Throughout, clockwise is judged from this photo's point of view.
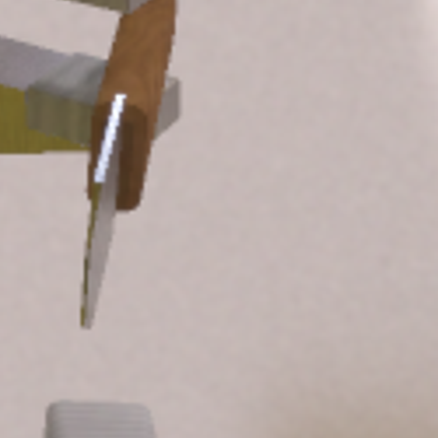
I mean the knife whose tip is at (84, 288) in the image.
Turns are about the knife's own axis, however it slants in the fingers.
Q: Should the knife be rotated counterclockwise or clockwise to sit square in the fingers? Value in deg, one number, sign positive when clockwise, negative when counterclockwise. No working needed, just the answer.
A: -5.2
